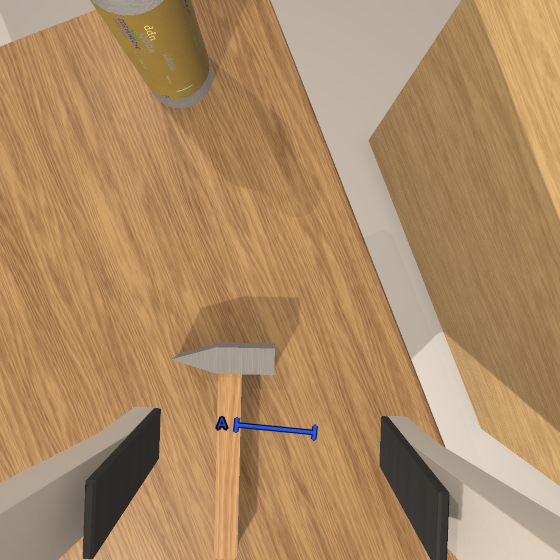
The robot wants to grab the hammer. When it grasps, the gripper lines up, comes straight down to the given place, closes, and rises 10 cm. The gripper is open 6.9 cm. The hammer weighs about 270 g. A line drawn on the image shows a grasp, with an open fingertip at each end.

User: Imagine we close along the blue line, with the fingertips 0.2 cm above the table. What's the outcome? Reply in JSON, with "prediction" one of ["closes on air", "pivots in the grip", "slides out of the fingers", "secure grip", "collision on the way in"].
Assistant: {"prediction": "collision on the way in"}
